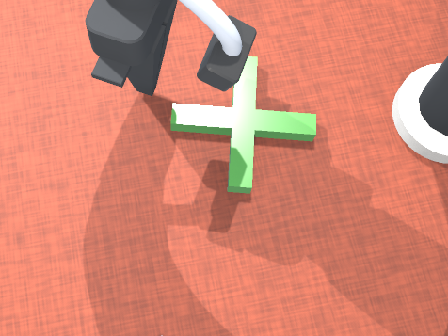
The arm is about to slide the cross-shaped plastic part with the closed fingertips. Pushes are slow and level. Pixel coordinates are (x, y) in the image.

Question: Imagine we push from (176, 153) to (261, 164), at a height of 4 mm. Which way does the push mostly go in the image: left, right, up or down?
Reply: right

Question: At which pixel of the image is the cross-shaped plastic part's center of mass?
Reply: (242, 122)

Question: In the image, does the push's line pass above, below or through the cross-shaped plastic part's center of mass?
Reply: Below it

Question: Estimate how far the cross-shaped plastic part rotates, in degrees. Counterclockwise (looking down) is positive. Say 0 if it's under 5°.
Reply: 31
